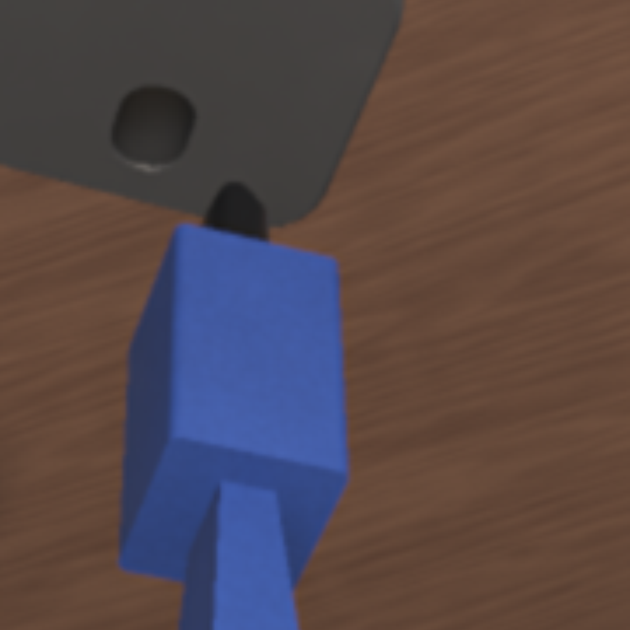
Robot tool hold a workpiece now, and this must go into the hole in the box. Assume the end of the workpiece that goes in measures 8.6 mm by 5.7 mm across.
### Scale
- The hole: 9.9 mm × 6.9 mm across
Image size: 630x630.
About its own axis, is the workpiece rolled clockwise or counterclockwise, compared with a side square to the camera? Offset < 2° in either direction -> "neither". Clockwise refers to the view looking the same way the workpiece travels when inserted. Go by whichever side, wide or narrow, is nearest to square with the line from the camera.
Clockwise

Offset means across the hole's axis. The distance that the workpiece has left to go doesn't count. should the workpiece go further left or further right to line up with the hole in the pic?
further left

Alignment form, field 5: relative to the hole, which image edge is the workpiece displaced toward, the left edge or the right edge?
Right edge

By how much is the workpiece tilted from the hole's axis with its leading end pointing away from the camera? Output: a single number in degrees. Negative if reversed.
2.8

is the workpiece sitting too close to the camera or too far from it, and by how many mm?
too far from the camera, 1.3 mm

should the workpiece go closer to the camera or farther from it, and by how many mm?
closer to the camera, 1.3 mm

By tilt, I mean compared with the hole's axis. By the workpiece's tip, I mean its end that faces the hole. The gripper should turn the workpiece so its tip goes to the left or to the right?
So the tip goes to the right.

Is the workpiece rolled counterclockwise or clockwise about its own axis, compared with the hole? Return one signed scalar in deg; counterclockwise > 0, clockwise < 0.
-0.9

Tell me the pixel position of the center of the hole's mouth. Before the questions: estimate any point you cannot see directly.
(152, 128)

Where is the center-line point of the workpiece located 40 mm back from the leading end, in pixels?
(231, 541)

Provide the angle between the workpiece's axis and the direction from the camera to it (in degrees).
40.3°

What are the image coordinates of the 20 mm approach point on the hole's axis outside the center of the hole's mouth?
(131, 284)

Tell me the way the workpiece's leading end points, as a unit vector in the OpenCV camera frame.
[-0.03, -0.69, 0.72]

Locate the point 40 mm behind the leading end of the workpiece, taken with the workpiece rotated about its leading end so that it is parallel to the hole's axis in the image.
(198, 554)

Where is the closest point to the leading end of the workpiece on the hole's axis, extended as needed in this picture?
(146, 178)

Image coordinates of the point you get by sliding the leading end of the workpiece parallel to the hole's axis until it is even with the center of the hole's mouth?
(236, 149)
